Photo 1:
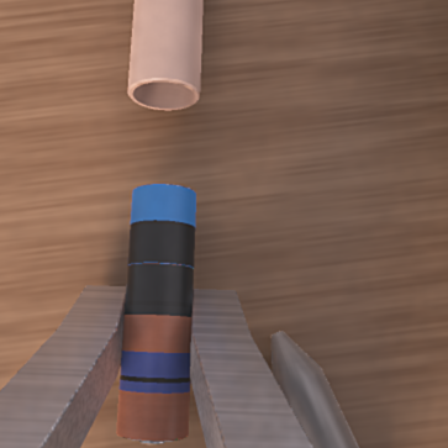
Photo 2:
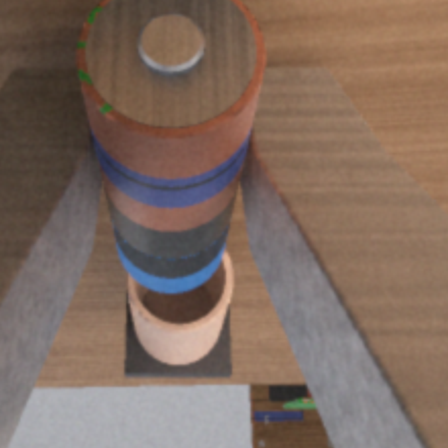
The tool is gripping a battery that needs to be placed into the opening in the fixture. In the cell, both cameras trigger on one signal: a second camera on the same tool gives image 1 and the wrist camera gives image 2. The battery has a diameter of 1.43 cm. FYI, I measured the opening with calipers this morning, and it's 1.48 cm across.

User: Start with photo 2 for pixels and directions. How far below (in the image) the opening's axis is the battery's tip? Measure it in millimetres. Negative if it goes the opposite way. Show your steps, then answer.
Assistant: Tip at (171, 237), opening at (179, 275)
Gap along the axis ≈ 23.8 mm
Pushed straight in, it lands at (171, 280)
Its miss has a component of 5.0 px down in the image
Scale that way ≈ 6.44 px/mm
Offset = 5.0 / 6.44 = 0.8 mm
Answer: 0.8

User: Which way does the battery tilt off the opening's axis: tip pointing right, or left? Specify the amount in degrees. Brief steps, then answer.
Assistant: Tip at (171, 237)
50 mm back along its center line: (171, 48)
If it were straight, that would be at (171, 48)
The difference has a component of 0.0 px left
At about 13.32 px/mm, that's 0.0 / 13.32 = 0.0 mm
Its rear end leans asin(0.0 / 50) = 0° that way
Answer: 0 degrees
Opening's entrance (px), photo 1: (163, 96)
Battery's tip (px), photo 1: (164, 191)
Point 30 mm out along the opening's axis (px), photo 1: (157, 219)
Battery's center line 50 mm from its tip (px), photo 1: (152, 435)
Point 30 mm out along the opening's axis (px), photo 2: (181, 217)
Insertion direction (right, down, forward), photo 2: [0.00, 0.51, 0.86]
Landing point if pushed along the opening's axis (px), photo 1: (169, 94)
